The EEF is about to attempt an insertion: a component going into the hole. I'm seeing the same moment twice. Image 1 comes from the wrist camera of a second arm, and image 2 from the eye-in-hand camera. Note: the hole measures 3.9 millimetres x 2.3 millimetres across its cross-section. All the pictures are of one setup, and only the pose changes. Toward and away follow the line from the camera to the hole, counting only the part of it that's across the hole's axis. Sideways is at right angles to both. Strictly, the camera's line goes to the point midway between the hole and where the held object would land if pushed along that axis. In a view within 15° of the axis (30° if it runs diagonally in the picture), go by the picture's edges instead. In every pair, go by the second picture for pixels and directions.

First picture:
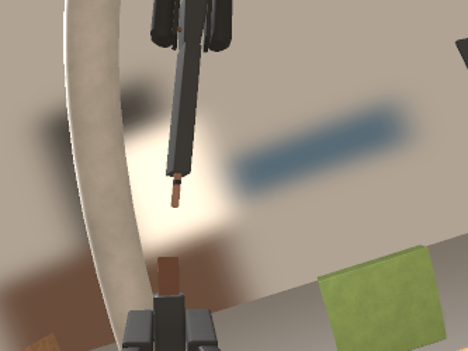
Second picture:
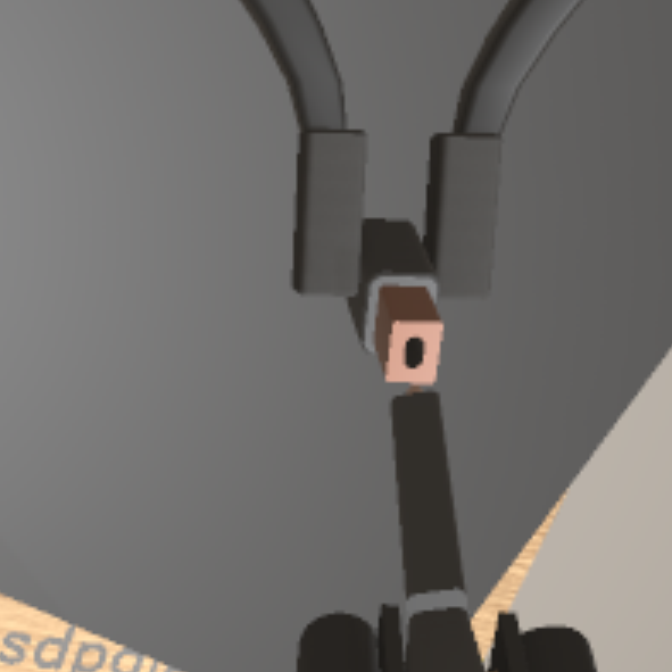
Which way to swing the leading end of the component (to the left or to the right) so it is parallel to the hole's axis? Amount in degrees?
left, 5.6°
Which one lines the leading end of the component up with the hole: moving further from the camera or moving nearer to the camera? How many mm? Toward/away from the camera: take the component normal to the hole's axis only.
further, 1.8 mm
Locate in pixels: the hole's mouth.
(414, 352)

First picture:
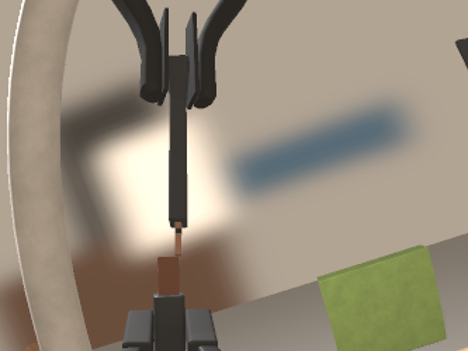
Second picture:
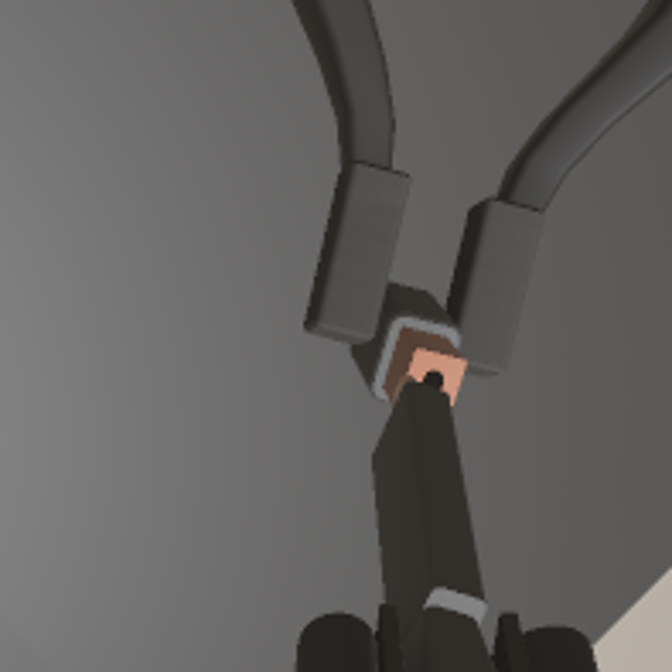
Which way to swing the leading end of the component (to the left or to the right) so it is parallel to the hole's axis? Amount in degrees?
left, 9.7°
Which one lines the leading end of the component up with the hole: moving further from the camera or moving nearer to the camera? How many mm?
further, 1.7 mm
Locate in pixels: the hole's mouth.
(431, 387)
